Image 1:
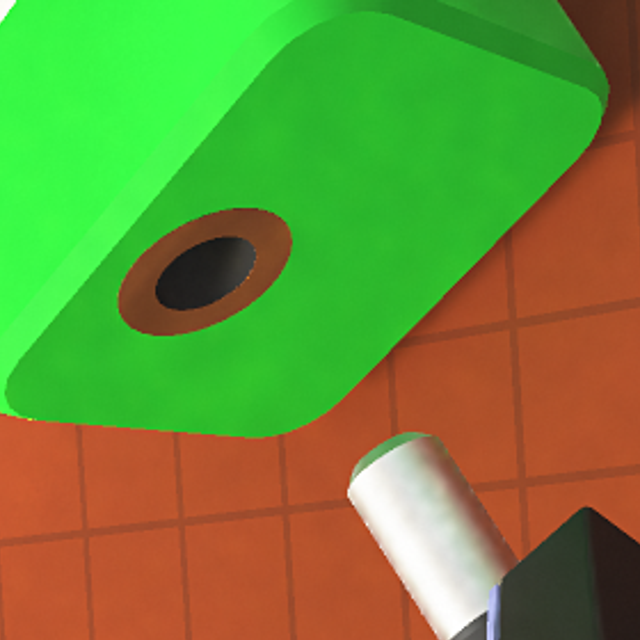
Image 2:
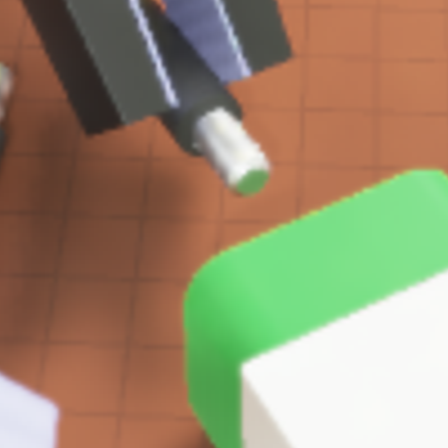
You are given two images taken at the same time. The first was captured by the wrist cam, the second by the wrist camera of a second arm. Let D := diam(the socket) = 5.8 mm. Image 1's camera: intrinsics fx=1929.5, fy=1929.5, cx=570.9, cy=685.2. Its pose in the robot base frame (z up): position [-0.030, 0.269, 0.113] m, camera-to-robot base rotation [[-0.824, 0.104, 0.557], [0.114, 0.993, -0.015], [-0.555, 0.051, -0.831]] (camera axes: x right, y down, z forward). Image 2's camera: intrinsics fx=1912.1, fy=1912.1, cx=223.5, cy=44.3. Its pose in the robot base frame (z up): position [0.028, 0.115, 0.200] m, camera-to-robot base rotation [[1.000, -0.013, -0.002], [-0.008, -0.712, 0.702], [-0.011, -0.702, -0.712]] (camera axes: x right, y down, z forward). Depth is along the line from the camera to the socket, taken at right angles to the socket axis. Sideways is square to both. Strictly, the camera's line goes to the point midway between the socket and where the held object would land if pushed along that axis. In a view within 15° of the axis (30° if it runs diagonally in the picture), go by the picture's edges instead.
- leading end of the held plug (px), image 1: (385, 454)
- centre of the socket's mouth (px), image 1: (206, 273)
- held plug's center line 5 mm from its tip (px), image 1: (437, 535)
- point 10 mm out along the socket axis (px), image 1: (291, 424)
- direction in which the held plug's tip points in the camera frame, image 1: [-0.54, -0.83, 0.14]
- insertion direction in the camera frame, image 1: [-0.49, -0.83, 0.28]
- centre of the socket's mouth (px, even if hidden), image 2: (335, 244)
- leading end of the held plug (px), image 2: (252, 181)
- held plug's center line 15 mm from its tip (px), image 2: (195, 107)
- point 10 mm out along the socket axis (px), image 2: (289, 181)
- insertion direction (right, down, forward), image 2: [0.48, 0.62, -0.62]
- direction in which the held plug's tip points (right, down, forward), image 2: [0.44, 0.53, -0.72]
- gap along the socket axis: 1.4 cm
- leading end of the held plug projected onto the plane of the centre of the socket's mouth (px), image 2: (314, 266)
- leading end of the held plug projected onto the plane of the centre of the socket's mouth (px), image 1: (265, 247)
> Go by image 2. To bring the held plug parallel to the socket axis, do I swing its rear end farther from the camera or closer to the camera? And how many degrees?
8 deg closer
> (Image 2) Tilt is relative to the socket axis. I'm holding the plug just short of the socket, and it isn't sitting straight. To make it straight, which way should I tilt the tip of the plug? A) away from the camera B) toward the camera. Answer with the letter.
A
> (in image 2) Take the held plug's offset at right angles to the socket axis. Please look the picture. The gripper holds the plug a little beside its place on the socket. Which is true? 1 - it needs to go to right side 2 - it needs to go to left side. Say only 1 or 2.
1
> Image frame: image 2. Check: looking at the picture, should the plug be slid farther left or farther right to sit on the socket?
Farther right
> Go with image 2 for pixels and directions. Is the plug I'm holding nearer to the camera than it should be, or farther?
It's farther than it should be.
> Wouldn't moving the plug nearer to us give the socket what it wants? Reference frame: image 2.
Yes
